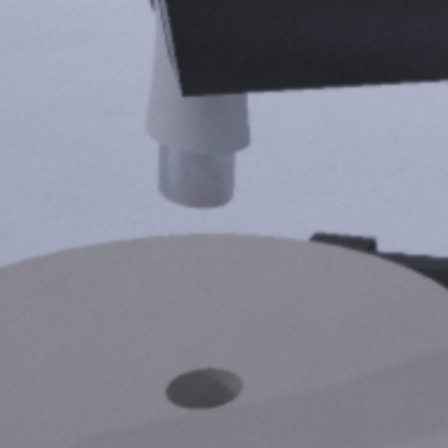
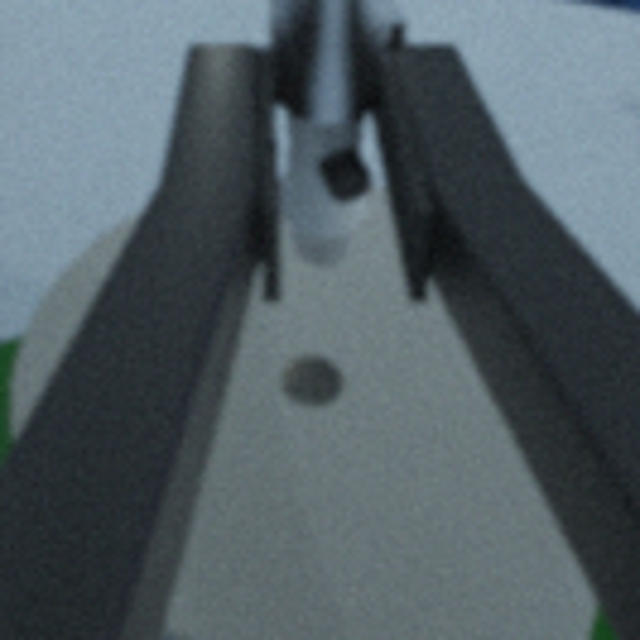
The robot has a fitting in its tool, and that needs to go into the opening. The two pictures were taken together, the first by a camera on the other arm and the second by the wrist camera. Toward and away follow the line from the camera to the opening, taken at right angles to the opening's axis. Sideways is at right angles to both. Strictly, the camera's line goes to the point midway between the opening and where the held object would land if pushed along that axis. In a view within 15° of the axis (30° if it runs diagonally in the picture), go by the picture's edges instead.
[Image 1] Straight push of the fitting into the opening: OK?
Not yet. Swing the fitting's tail end 11° left, pivoting on its tip. Shift the fitting 3.2 mm left and 0.8 mm toward the camera. Then slide it straight in.
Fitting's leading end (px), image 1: (195, 193)
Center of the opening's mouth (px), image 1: (204, 388)
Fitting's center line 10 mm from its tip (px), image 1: (198, 115)
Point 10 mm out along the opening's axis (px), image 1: (192, 323)
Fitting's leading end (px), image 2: (321, 242)
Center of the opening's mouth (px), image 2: (311, 380)
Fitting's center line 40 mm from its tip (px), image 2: (328, 19)
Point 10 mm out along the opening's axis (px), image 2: (312, 326)
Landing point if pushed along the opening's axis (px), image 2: (317, 397)
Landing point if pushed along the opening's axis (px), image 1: (229, 382)
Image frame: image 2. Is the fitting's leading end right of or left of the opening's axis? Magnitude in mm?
Right, 0.9 mm
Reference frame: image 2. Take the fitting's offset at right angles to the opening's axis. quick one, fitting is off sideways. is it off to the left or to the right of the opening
to the right
